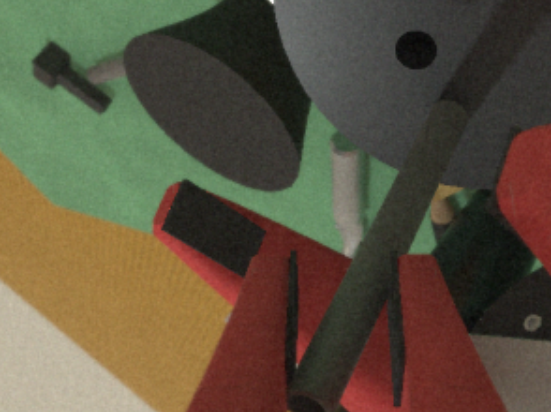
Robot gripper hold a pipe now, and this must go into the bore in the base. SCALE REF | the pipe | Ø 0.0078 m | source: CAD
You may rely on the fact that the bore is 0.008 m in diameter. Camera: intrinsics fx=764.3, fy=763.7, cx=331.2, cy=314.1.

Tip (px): (448, 117)
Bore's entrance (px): (415, 50)
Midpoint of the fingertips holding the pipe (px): (343, 276)
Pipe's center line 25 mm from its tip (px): (412, 192)
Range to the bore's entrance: 15.5 cm
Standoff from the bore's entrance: 0.9 mm
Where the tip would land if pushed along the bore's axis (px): (449, 114)
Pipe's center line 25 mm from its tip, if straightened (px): (438, 194)
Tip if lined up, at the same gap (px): (415, 52)
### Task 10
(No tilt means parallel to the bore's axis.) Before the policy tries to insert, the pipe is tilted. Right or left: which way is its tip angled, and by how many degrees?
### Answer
Right, 11 degrees
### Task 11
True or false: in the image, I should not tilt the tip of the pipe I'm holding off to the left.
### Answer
False
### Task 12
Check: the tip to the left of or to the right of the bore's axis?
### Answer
Right
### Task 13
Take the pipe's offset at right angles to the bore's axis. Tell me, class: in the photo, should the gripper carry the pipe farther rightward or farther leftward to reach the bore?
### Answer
It should carry it farther leftward.
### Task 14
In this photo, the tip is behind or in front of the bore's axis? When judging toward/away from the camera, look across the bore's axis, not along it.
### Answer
Behind
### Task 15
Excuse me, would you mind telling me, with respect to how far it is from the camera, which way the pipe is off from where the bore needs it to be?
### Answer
Too far from the camera
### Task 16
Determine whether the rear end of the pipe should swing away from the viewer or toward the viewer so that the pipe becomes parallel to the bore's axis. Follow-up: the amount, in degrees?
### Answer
Toward, 2 deg
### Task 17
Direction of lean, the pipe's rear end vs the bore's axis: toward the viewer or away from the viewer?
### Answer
Away
